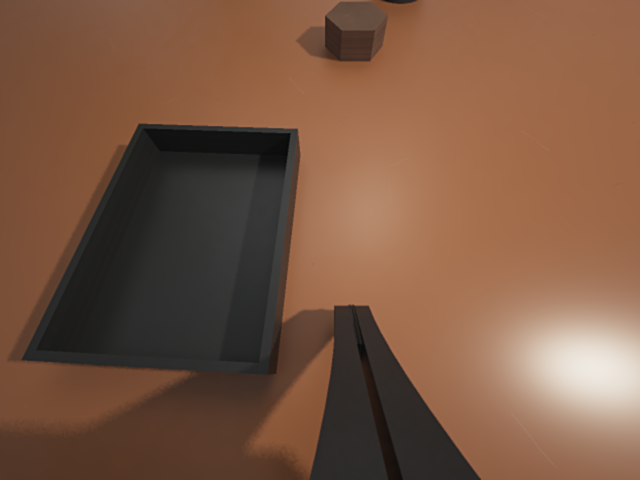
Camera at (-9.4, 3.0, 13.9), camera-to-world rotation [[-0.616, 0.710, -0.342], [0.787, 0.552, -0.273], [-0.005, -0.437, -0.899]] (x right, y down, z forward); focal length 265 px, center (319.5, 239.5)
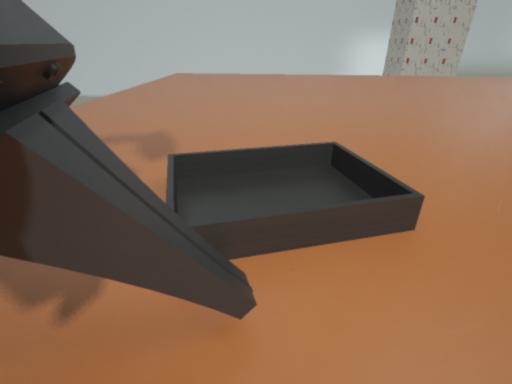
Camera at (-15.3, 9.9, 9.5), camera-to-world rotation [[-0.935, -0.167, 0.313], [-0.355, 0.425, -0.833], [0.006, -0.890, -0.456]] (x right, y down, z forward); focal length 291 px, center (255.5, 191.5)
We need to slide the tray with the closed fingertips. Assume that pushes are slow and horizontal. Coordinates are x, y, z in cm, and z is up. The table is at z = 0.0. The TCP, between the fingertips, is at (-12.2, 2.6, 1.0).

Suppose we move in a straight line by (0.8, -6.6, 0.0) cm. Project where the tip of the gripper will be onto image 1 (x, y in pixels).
(241, 245)

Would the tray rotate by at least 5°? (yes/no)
no
